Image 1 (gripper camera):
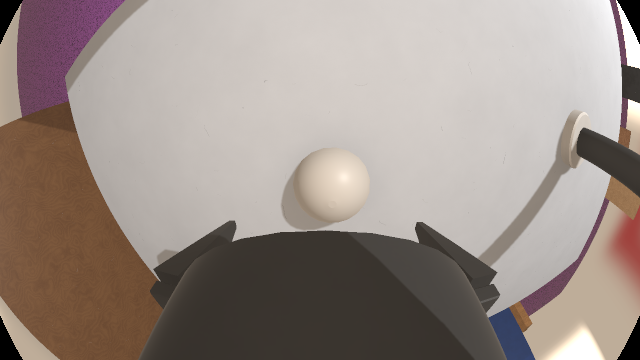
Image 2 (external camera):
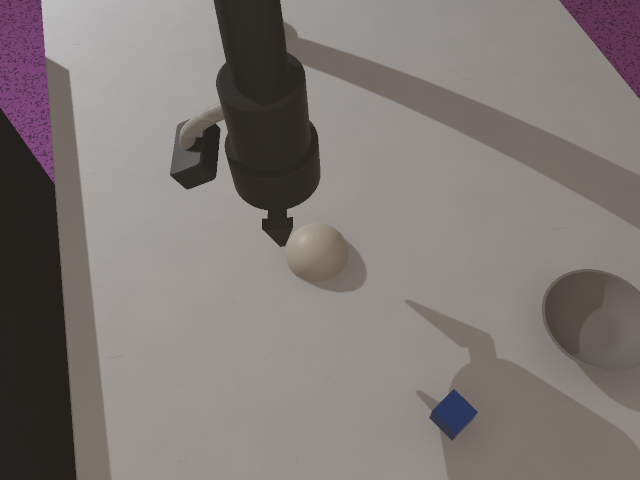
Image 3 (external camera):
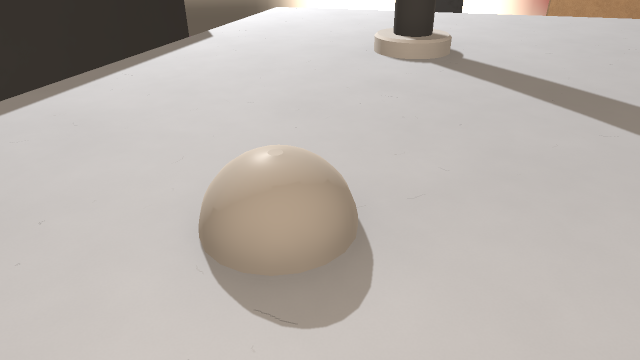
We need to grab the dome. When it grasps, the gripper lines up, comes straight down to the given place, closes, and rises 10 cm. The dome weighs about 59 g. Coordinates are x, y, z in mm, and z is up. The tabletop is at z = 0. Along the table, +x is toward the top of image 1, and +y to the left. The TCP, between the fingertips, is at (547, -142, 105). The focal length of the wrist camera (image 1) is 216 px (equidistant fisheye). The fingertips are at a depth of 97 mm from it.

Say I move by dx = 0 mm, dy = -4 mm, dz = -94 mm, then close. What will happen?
It slips out as the fingers close.

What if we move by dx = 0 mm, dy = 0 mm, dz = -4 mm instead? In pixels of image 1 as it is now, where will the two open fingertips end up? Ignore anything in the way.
(238, 219) and (413, 220)

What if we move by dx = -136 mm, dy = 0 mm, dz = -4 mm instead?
(275, 335) and (370, 337)

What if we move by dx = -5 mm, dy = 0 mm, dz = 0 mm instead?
(238, 232) and (413, 233)

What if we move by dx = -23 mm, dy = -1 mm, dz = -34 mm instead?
(261, 221) and (392, 222)

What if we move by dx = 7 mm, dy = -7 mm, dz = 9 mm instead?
(239, 223) and (438, 223)

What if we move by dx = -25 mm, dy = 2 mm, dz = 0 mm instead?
(241, 259) and (400, 261)

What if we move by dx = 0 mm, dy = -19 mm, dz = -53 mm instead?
(289, 178) and (413, 179)

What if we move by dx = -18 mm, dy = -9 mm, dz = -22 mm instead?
(268, 227) and (411, 227)
